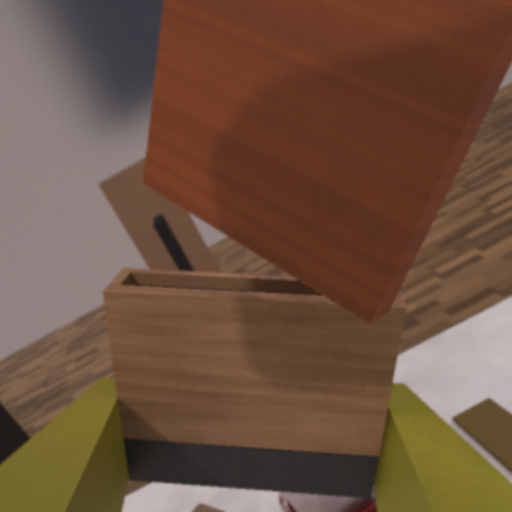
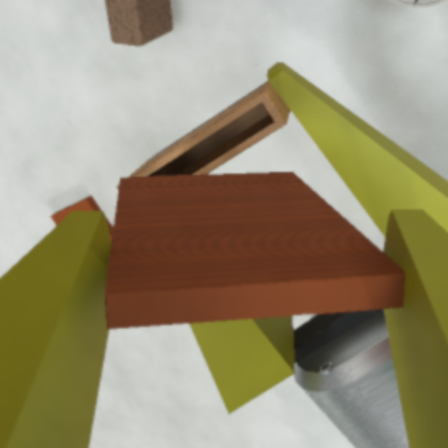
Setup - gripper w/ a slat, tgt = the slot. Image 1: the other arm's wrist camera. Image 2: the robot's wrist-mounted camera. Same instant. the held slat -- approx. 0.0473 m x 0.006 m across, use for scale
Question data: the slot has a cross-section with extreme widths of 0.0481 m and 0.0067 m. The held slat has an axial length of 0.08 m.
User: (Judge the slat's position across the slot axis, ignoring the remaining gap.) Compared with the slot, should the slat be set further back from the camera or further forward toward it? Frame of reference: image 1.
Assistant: Further back
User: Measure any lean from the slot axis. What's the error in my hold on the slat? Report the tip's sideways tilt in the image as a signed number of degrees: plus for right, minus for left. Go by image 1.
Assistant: -13°
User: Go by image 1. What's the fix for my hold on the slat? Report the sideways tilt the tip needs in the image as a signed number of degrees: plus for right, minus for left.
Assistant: 13°
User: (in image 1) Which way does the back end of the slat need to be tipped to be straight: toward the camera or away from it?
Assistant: The back end needs to be tipped away from the camera.
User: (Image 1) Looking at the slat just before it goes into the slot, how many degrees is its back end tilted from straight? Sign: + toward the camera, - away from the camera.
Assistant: +8°
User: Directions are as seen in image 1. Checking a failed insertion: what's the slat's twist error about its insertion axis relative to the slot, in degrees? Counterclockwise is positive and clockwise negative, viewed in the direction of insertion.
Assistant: -33°
